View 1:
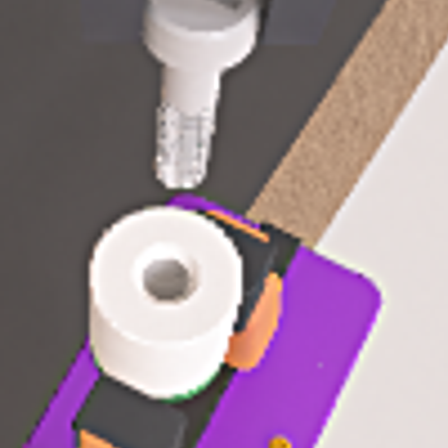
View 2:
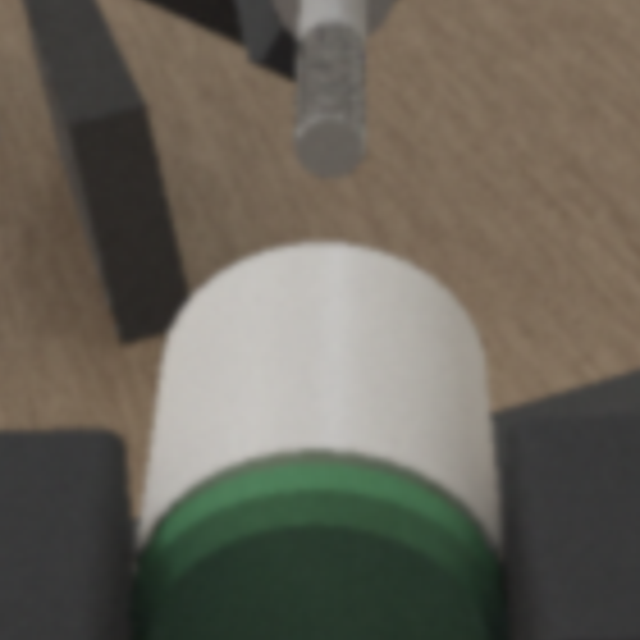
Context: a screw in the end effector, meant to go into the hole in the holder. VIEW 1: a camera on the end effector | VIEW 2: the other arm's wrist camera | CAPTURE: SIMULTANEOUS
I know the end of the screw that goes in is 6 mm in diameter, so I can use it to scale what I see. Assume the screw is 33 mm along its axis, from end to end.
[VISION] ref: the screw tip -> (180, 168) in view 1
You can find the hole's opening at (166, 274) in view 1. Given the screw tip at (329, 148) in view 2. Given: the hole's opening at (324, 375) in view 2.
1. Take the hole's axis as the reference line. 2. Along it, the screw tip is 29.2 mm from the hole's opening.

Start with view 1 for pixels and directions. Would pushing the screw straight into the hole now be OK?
Yes. It's lined up and straight, so push it straight in.
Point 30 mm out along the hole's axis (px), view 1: (180, 164)
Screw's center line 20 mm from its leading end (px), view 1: (192, 70)
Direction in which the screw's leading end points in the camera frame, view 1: [0.00, 0.42, 0.91]
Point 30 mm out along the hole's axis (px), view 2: (329, 143)
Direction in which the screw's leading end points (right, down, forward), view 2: [-0.02, 0.44, -0.90]
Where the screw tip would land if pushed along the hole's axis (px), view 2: (324, 375)
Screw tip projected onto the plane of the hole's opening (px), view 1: (166, 274)
